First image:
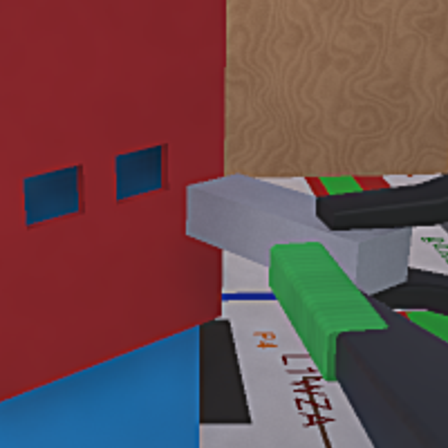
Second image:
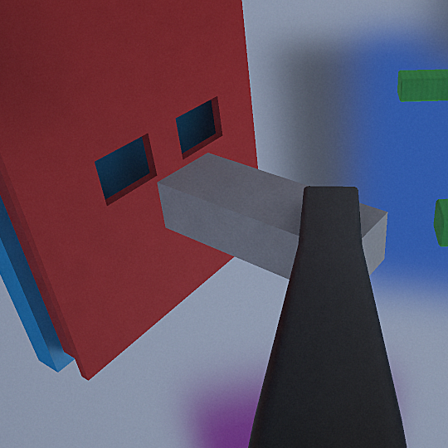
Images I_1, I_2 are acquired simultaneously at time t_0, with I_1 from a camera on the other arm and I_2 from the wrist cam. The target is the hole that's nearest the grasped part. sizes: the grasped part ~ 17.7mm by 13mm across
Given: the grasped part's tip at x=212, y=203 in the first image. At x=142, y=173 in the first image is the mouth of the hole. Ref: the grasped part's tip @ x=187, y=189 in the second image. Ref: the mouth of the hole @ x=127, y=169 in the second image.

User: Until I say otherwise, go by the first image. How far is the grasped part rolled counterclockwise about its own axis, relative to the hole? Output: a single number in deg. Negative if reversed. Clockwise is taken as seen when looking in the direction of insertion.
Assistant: -1.6

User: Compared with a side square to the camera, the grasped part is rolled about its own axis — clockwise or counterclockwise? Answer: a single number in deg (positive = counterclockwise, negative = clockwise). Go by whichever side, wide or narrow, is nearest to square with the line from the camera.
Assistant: 25.0

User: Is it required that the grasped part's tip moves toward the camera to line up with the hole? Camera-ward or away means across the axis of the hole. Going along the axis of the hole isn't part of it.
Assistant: Yes

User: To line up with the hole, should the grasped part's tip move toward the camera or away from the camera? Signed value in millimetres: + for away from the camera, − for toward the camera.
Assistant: -3.6

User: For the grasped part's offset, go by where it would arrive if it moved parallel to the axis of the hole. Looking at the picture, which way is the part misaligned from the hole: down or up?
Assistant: Down

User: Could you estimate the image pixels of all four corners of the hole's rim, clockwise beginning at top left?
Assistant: x=115, y=156, x=168, y=143, x=168, y=190, x=116, y=204

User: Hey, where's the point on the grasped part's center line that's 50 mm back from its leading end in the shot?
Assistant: x=375, y=260

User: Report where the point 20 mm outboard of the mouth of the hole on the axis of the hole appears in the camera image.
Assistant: x=191, y=190

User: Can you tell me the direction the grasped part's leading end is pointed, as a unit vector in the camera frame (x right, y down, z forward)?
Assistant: [-0.55, -0.26, 0.80]

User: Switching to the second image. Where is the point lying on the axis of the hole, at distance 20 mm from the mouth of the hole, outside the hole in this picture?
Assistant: x=181, y=189

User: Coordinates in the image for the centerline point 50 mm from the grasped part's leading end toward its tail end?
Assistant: x=359, y=253

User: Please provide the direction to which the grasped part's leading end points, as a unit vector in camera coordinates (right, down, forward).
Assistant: [-0.85, -0.30, 0.43]

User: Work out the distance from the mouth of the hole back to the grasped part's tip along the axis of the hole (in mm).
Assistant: 25.2 mm

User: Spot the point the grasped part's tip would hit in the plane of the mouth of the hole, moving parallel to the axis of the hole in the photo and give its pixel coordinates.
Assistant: x=118, y=163

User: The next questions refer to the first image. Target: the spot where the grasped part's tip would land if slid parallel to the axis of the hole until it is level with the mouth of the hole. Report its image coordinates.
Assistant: x=150, y=182

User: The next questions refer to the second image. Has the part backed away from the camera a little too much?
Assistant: No

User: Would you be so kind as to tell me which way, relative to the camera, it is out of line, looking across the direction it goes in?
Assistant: Toward the camera
